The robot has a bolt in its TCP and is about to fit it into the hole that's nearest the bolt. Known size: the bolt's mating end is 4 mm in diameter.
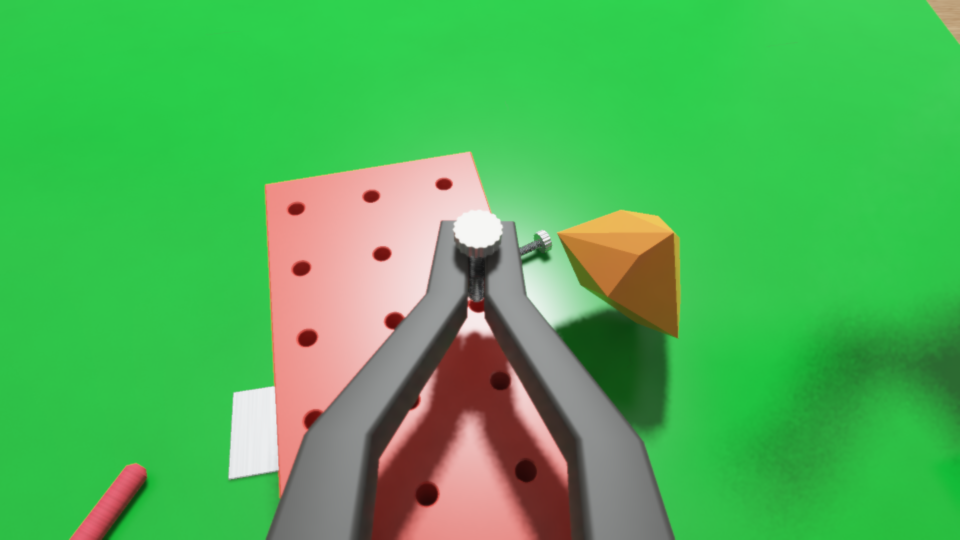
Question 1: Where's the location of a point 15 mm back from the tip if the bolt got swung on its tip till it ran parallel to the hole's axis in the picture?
(477,255)
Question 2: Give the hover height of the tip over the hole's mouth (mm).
9
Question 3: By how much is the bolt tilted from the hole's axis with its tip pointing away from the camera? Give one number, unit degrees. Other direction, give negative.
0
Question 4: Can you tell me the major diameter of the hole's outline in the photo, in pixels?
18
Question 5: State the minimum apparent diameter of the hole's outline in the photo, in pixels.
16
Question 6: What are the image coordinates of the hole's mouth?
(478,304)
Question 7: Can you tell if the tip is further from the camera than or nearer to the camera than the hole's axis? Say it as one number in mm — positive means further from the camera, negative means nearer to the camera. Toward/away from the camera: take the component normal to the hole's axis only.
-3
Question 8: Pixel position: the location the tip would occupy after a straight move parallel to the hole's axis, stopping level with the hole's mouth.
(475,315)
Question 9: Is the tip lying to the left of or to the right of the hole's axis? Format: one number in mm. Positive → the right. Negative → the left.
-1
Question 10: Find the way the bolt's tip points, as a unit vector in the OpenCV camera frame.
[-0.01, 0.58, 0.81]
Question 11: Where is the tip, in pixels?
(476,295)
